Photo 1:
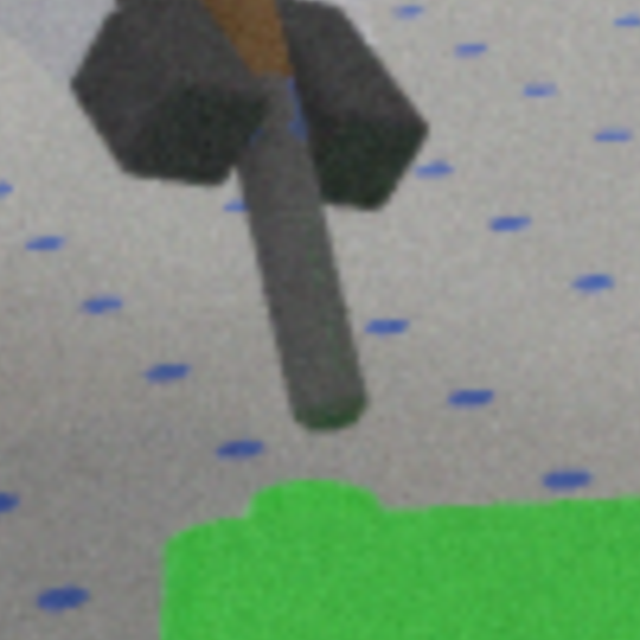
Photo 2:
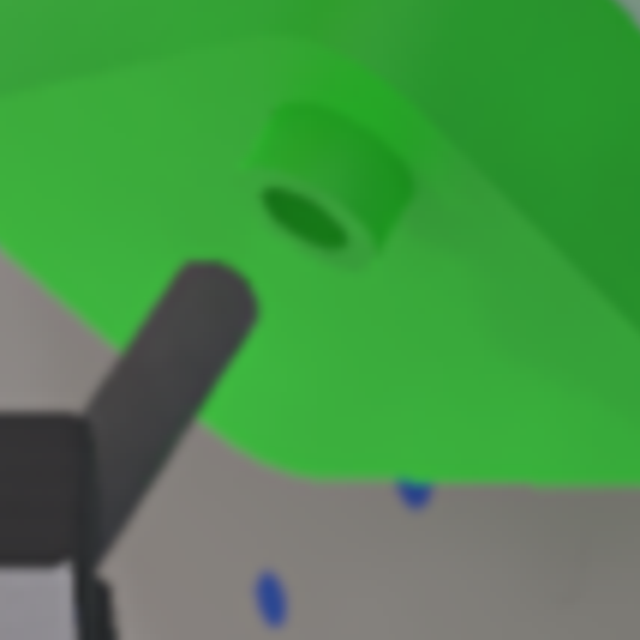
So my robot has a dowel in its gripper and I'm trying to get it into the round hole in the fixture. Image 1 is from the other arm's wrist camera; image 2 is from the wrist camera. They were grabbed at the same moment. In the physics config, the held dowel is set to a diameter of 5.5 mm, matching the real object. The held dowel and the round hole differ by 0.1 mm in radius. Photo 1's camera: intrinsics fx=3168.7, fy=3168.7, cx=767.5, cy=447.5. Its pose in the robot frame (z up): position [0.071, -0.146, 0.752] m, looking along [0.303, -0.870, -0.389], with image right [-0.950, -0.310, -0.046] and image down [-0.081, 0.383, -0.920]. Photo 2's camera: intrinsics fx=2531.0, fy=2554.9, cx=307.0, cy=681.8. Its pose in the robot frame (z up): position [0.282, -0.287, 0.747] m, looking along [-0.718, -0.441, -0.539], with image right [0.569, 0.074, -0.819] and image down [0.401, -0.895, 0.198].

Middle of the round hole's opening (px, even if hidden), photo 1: (315,505)
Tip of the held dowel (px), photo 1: (333,423)
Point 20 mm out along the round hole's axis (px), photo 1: (317,251)
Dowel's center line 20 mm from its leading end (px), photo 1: (274,165)
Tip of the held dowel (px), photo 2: (225,284)
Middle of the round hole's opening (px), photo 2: (304,219)
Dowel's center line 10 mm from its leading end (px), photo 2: (142,410)
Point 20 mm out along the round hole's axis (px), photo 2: (130,510)
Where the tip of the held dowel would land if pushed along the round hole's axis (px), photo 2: (273,205)
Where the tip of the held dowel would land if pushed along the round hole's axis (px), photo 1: (333,496)
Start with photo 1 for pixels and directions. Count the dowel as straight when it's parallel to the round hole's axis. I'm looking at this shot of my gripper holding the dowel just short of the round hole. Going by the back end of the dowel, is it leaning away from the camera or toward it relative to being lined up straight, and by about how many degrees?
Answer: Toward the camera, 6°
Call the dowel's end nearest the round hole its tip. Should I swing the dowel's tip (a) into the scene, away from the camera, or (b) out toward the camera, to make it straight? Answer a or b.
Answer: b
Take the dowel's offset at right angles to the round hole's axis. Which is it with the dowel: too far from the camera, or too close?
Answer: Too close to the camera, 2 mm.
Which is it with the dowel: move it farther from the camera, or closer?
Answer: Move it farther from the camera, 2 mm.
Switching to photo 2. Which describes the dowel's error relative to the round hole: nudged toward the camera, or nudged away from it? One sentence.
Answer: It's nudged away from the camera.
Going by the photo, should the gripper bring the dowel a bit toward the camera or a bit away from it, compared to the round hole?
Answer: A bit toward the camera, 1 mm.
